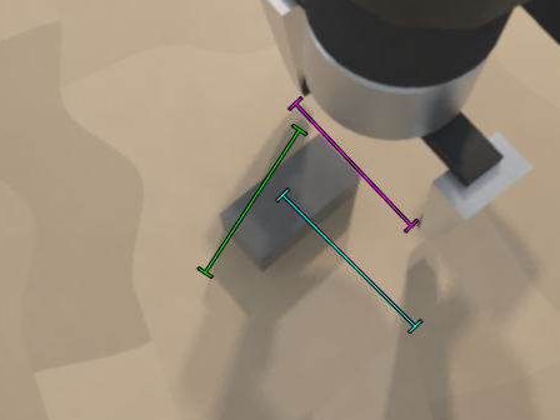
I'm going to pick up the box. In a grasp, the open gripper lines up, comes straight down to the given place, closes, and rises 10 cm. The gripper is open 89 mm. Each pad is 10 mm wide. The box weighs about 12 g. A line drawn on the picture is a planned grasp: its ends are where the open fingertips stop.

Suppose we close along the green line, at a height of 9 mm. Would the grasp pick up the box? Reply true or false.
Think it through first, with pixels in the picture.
Open fingertips: (205, 272) and (299, 129)
Way in: clear.
The fingers overlap it by 15 mm from their tips.
They meet a corner or a slope.
That's too steep for friction to hold.
Answer: false
